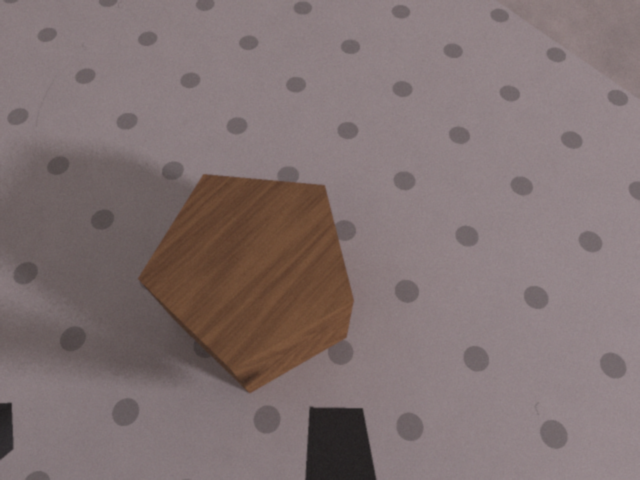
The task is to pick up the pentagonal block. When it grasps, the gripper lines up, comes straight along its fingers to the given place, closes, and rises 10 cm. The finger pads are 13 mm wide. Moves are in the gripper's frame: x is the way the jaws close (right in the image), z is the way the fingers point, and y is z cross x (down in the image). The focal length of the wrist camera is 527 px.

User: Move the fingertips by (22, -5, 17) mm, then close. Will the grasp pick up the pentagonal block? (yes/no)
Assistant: no

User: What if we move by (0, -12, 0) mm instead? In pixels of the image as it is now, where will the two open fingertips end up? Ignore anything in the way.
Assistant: (11, 384) and (309, 388)
